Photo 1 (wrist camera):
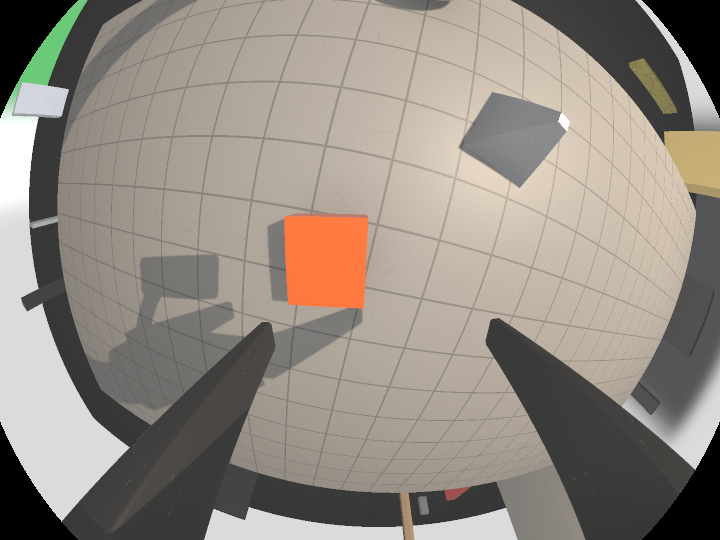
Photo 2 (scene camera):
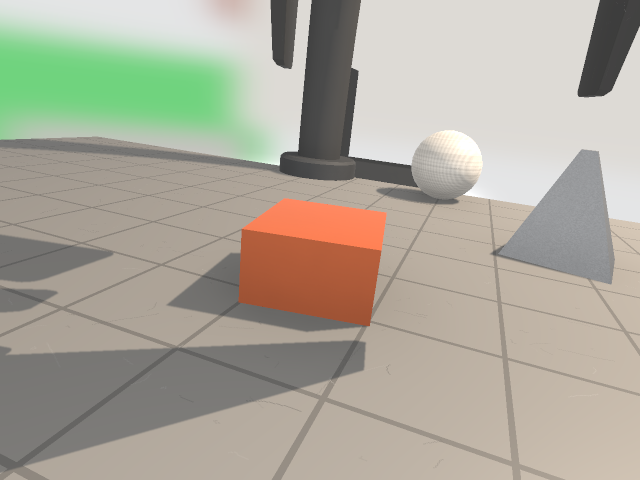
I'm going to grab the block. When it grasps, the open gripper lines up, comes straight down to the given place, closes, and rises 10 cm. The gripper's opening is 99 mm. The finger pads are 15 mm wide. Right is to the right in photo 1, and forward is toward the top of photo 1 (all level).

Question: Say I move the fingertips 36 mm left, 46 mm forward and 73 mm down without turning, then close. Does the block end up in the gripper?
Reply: Yes.

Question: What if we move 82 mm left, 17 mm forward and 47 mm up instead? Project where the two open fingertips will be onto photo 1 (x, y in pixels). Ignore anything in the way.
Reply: [80, 330] and [266, 377]

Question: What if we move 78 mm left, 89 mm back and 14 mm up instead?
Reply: [194, 437] and [330, 464]

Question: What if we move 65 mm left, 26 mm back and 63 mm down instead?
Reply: [227, 314] and [352, 319]

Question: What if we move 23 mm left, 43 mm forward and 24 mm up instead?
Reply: [178, 255] and [485, 251]
